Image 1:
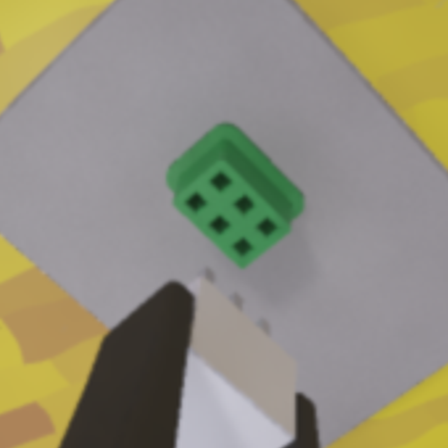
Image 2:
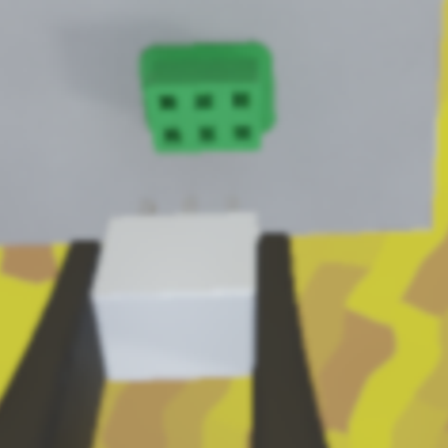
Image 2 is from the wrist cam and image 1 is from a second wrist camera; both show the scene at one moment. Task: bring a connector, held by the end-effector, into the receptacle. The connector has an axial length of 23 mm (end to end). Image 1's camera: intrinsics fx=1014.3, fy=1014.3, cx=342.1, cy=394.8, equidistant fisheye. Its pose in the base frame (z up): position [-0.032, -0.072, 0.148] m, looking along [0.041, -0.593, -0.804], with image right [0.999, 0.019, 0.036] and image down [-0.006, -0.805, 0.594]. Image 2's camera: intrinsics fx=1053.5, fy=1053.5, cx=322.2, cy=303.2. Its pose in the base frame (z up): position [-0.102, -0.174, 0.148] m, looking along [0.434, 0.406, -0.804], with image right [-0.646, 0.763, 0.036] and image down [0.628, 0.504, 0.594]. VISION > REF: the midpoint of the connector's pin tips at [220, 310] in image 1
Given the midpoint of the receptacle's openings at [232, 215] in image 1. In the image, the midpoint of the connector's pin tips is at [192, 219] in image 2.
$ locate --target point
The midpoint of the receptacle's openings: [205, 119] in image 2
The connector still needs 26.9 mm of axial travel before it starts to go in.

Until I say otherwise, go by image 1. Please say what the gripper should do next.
It's lined up and straight, so slide it straight in.
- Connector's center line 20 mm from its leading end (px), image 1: [209, 405]
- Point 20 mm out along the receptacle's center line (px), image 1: [223, 282]
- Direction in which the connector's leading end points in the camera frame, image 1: [-0.04, -0.59, 0.80]
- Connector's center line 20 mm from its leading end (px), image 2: [180, 319]
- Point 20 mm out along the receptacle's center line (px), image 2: [196, 190]
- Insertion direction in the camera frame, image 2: [-0.04, -0.59, 0.80]
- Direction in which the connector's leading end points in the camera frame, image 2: [-0.04, -0.59, 0.80]
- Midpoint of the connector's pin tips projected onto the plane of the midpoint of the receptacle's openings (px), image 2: [204, 119]
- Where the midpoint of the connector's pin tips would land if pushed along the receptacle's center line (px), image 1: [232, 216]
